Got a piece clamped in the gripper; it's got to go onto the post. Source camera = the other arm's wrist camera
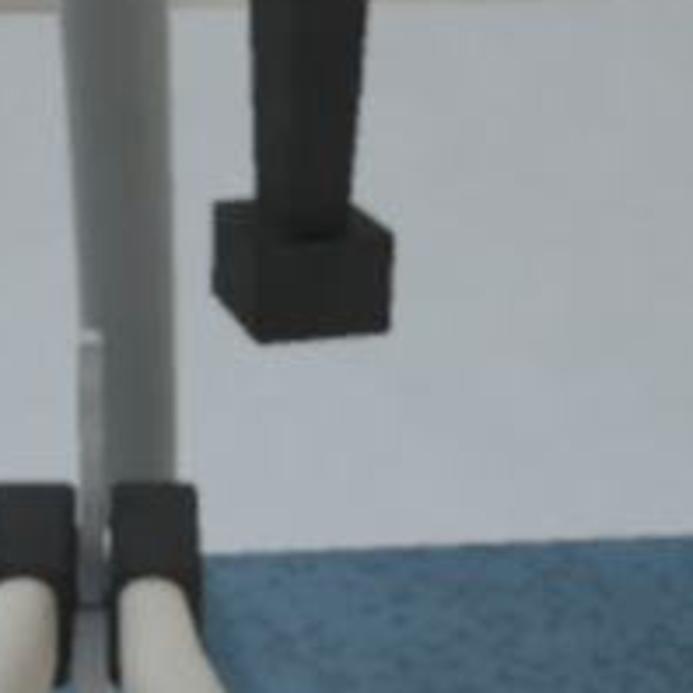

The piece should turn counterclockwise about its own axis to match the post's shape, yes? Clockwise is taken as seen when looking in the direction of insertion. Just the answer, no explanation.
no
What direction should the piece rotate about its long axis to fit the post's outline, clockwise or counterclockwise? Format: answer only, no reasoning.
clockwise
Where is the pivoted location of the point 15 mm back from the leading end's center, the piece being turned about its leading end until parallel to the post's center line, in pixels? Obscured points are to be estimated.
[302, 153]
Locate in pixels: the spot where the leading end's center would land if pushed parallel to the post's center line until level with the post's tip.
[296, 361]
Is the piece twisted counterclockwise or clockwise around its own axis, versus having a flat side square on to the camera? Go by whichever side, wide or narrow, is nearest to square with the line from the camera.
counterclockwise
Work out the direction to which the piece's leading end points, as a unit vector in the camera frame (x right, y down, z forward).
[0.01, 0.93, 0.37]
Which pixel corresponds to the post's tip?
[89, 335]
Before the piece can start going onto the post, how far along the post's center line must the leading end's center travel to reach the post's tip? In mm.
4.6 mm
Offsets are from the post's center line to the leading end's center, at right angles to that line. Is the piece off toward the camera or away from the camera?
toward the camera
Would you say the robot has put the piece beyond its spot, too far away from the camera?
No
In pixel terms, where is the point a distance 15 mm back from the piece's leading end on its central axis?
[302, 156]
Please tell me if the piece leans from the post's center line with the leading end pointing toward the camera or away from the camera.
away
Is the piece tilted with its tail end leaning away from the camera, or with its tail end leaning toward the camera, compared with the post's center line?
toward
